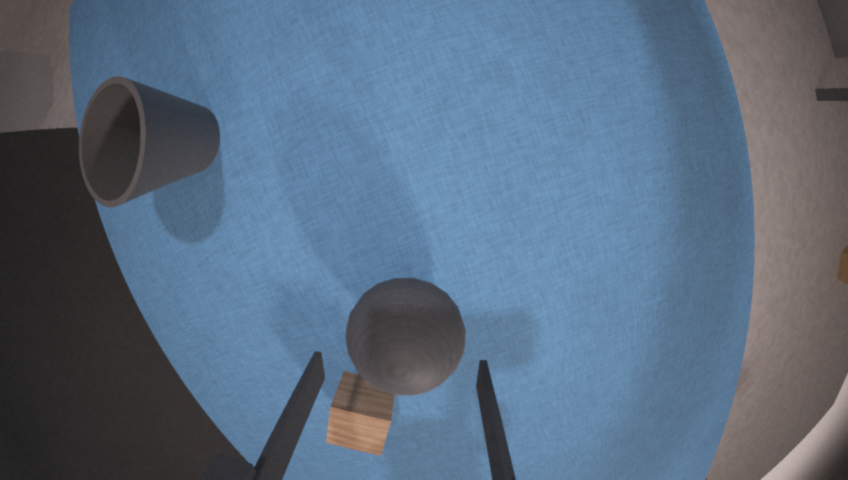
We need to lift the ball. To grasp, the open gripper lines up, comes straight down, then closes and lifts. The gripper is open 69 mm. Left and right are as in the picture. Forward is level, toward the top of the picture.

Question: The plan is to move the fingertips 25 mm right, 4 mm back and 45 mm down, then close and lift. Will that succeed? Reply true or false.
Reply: false
